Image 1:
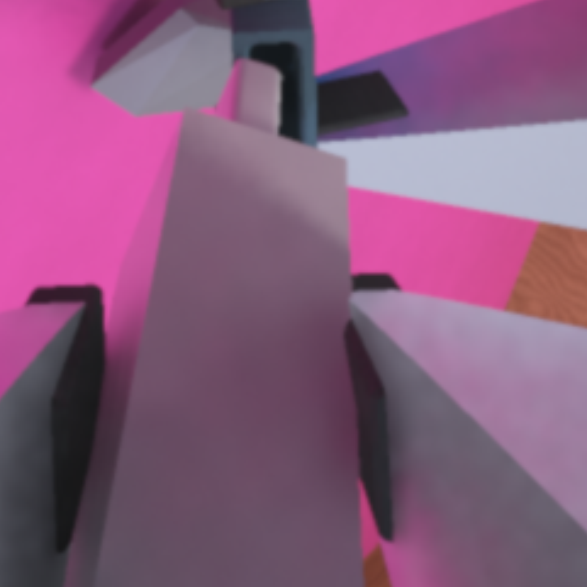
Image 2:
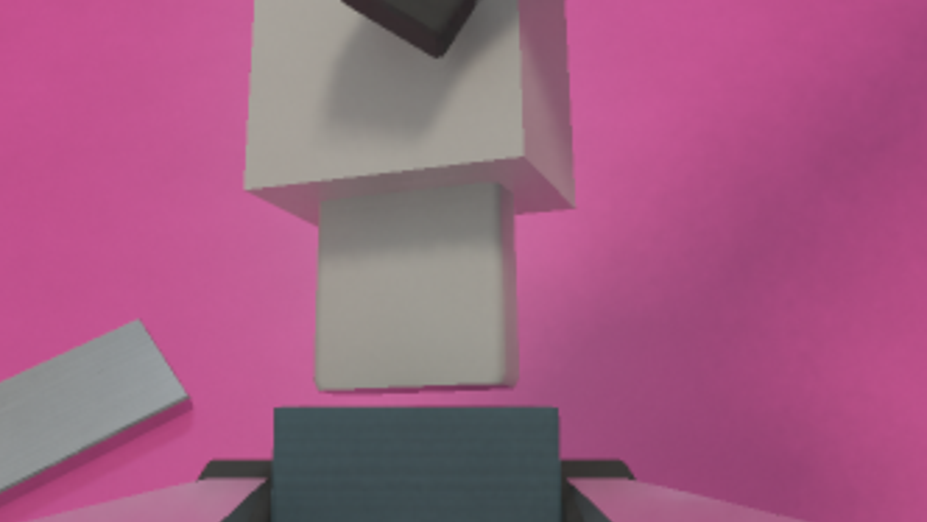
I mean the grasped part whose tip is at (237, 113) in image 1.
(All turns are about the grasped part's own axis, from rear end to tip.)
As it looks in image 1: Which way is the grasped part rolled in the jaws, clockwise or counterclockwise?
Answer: clockwise
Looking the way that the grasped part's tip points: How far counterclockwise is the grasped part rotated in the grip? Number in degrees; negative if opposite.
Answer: -20
